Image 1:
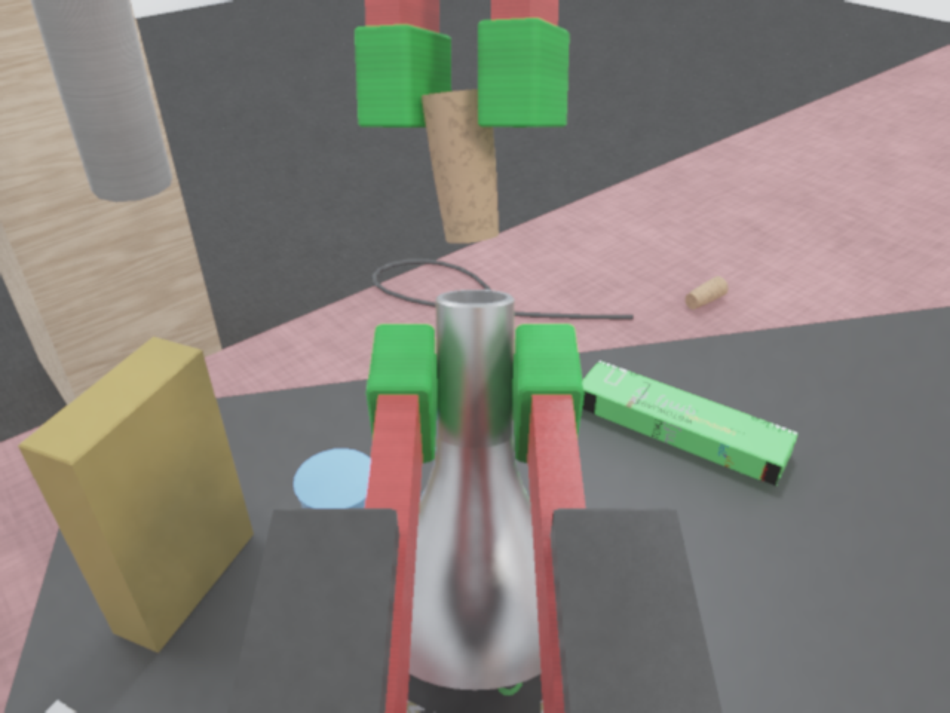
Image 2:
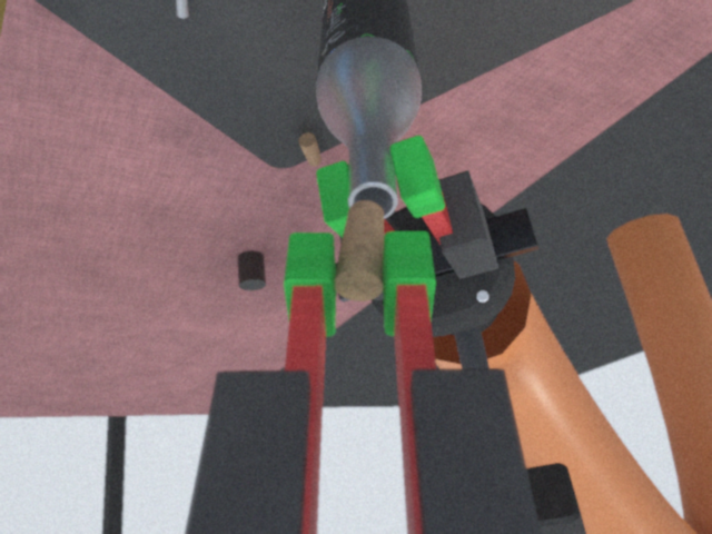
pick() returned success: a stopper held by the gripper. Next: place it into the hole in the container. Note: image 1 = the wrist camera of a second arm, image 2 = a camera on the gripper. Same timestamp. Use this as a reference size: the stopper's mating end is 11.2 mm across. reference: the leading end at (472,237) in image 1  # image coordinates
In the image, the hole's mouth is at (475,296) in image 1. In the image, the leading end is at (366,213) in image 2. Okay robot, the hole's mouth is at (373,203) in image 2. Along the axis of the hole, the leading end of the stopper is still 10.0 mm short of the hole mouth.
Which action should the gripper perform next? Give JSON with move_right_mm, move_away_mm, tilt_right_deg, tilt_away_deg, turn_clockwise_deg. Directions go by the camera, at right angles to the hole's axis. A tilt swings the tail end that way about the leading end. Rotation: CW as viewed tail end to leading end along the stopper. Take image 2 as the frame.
{"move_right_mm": 2.0, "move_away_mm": 4.4, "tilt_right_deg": 5, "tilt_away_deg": -4, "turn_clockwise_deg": 0}

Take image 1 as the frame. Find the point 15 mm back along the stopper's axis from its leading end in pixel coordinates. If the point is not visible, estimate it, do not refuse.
(462,153)

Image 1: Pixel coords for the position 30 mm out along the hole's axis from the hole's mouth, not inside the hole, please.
(475,122)

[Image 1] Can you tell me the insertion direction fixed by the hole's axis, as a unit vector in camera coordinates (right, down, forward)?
[0.00, 0.96, 0.28]

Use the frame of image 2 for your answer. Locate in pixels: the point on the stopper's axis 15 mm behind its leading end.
(361,254)

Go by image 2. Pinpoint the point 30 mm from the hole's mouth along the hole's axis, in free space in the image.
(376,277)

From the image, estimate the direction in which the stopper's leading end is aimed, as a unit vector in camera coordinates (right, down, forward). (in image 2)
[0.09, -0.75, 0.65]

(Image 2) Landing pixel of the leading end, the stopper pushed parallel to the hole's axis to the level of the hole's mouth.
(365,191)

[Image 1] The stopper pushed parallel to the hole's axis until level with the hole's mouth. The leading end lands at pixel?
(472,291)
